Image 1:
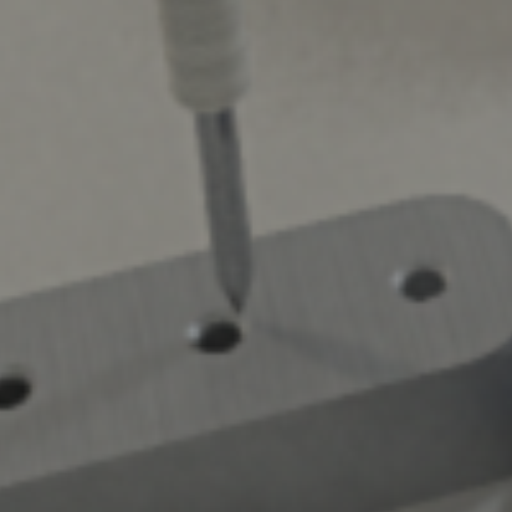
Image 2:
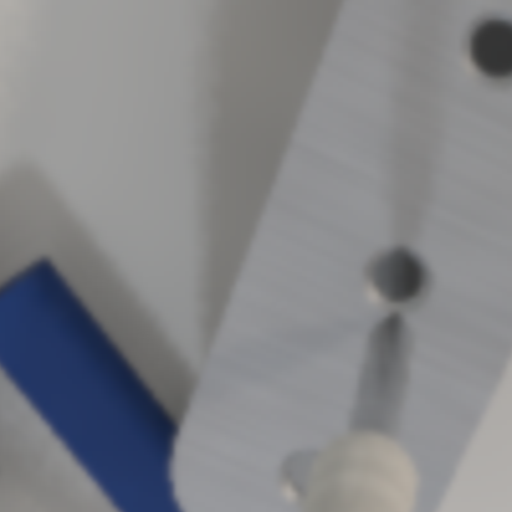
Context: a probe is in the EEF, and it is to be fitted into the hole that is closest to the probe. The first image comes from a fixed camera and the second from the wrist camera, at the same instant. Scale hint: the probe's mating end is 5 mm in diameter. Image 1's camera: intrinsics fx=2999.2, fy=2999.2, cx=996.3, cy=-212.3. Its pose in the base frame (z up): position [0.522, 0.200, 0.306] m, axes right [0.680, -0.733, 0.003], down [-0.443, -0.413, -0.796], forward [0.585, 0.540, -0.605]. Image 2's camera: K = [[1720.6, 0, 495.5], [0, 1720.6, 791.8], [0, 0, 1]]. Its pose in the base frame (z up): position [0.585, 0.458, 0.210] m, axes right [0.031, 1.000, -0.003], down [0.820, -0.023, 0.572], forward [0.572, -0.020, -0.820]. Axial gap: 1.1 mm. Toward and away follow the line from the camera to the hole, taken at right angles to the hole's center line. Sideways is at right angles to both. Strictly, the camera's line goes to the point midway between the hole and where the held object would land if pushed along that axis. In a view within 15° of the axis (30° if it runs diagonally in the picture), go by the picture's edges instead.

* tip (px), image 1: (239, 312)
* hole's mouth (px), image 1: (218, 332)
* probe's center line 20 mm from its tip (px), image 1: (225, 197)
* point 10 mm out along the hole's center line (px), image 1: (205, 276)
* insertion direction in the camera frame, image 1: [0.00, 0.80, 0.61]
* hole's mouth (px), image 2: (397, 280)
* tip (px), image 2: (397, 314)
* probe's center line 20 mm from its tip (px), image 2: (381, 393)
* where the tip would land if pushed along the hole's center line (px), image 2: (397, 310)
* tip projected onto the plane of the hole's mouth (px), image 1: (241, 318)
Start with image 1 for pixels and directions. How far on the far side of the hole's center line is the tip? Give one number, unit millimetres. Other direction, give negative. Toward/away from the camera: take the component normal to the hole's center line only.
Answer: 1.3
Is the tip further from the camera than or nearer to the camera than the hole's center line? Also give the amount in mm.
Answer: further, 1.3 mm
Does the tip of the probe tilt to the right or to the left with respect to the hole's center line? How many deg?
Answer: left, 3°
